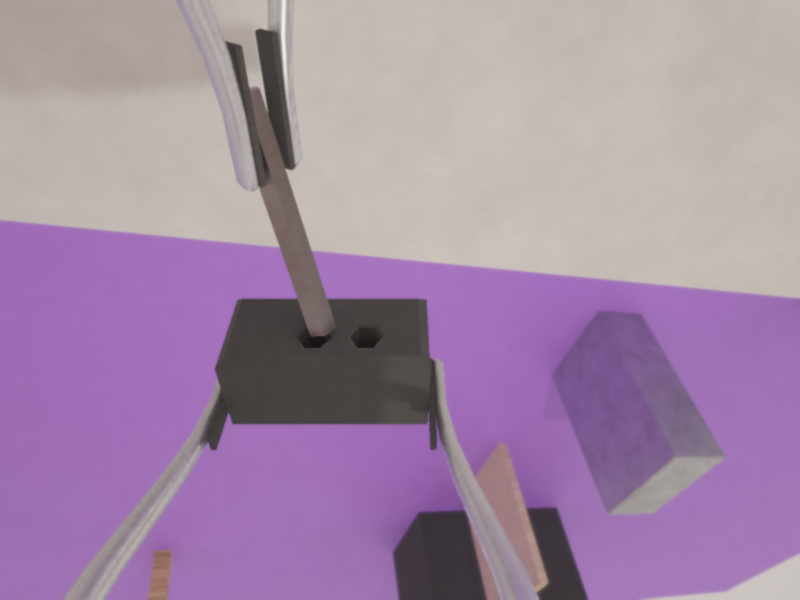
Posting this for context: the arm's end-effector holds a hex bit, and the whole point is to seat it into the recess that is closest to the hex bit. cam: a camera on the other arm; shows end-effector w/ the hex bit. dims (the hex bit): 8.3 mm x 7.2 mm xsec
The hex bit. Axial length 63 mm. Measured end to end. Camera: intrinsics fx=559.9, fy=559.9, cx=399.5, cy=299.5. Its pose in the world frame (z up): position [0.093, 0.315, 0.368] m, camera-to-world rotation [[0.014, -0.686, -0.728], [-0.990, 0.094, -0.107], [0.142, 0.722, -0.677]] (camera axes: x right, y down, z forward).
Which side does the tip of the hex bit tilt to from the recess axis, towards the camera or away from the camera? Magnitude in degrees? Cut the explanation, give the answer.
Towards, 16 deg
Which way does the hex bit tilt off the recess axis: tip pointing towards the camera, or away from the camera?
Towards
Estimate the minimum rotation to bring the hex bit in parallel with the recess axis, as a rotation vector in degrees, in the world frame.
[-1, -15, -11]
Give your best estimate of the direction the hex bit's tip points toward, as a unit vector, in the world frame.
[-0.92, -0.18, 0.35]
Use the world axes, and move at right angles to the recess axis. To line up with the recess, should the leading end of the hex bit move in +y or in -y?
+y
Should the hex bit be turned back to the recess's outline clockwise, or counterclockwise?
counterclockwise
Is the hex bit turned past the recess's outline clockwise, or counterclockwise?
clockwise
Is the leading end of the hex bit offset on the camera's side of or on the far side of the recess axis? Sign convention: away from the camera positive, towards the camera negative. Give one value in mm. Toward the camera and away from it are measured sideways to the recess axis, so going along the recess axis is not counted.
0.3
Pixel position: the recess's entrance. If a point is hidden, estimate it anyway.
(313, 335)
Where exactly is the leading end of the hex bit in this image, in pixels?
(323, 330)
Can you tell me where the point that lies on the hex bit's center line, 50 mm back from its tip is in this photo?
(261, 147)
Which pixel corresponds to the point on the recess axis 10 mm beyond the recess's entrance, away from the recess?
(309, 308)
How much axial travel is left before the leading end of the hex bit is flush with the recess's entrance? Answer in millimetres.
1.2 mm
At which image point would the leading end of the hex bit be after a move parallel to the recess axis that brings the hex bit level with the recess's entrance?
(323, 333)
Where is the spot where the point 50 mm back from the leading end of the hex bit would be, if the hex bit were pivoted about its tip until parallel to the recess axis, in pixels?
(301, 160)
